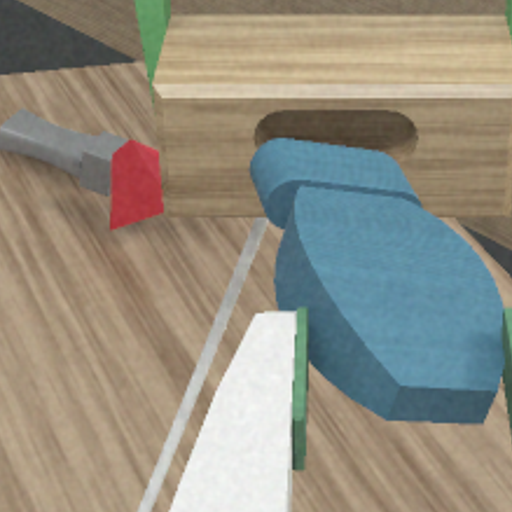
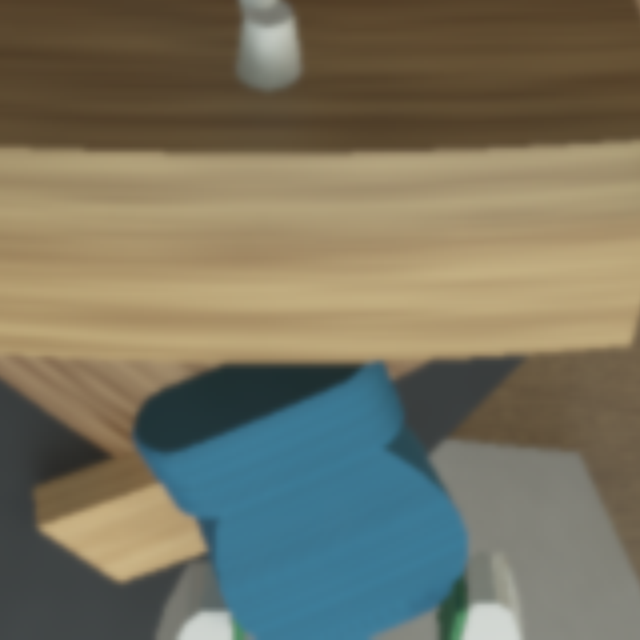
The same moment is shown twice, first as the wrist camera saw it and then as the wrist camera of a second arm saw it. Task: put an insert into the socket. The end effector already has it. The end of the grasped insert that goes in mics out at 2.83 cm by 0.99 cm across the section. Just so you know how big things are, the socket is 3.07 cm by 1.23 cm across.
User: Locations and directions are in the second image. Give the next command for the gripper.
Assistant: Swing the insert's tail end 16 degrees to the left, pivoting on its tip. Roll it 18 degrees anticlockwise, as seen from its tail end. Shift the insert 2.0 mm to the right and 2.5 mm away from the viewer. Then push it straight in.

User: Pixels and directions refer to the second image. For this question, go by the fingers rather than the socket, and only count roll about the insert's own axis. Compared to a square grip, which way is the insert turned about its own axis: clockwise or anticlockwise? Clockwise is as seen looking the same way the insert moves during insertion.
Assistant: clockwise
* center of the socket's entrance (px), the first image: [335, 138]
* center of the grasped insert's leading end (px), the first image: [324, 167]
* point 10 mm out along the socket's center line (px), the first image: [335, 168]
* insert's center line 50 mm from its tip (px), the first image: [415, 351]
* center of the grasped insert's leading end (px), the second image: [251, 386]
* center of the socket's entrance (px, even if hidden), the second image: [269, 290]
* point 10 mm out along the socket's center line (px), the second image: [269, 348]
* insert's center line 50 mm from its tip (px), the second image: [359, 583]
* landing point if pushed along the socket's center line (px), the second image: [249, 309]
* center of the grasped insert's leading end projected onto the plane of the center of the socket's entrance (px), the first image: [325, 126]
